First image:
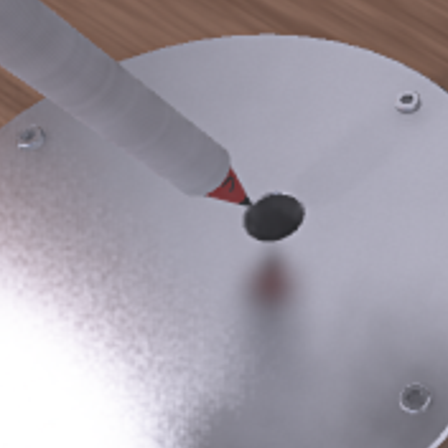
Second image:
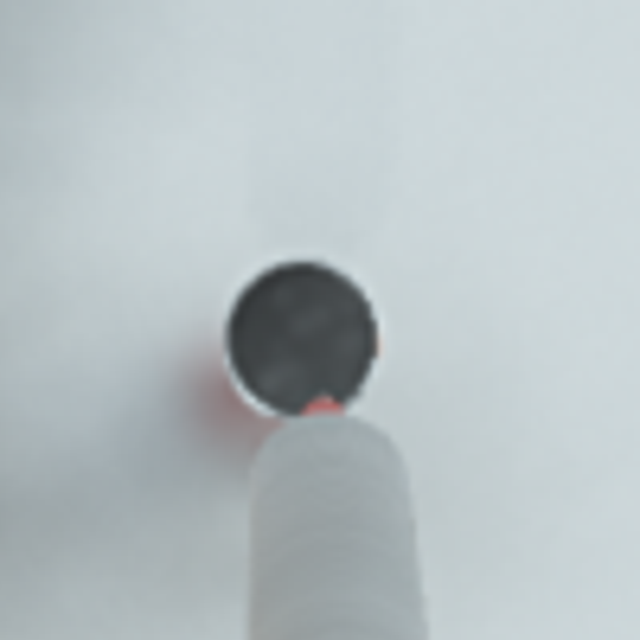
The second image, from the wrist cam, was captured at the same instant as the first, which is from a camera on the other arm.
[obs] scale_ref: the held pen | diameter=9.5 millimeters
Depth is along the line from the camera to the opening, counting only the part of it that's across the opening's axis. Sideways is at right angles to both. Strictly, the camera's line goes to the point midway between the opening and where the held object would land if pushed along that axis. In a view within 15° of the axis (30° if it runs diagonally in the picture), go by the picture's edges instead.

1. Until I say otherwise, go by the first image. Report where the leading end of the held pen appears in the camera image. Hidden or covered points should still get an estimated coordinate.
(248, 204)
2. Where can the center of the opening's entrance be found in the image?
(274, 216)
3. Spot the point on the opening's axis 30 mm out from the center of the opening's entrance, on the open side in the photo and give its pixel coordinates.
(219, 111)
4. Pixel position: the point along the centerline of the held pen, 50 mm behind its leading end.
(23, 35)
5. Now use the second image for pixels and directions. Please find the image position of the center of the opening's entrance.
(303, 340)
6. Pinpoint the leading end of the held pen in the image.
(323, 401)
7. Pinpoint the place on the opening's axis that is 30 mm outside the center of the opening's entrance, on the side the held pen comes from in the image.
(390, 411)
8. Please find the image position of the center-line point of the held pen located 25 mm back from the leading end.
(335, 589)
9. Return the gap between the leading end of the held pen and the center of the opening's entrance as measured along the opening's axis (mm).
7.4 mm
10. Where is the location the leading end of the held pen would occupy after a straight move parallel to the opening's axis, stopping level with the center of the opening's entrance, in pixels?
(305, 384)
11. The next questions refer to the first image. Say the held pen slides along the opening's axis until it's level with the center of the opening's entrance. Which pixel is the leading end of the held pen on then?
(261, 227)
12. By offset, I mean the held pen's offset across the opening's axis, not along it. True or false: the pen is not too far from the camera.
True
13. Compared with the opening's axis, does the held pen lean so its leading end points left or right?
right
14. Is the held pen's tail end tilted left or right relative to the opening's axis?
left
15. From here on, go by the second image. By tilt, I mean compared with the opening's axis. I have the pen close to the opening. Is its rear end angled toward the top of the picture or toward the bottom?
Bottom
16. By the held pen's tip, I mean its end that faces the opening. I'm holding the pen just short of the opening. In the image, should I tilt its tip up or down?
Down
